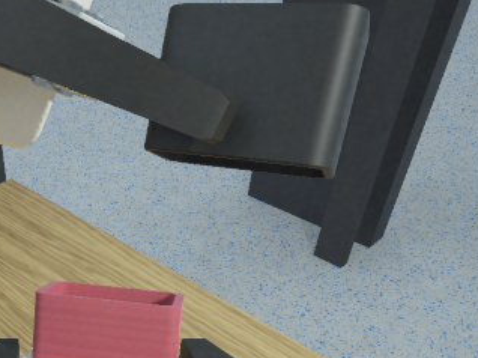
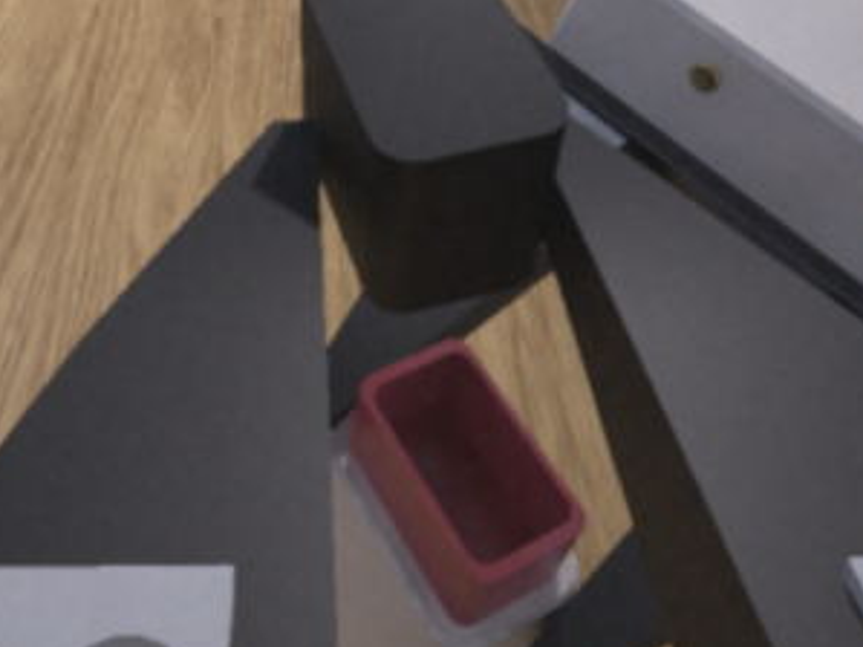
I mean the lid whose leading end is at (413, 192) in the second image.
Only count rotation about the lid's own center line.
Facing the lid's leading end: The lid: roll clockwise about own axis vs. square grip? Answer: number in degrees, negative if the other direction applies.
15
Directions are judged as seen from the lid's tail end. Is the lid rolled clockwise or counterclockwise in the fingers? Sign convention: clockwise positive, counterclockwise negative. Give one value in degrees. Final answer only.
-15
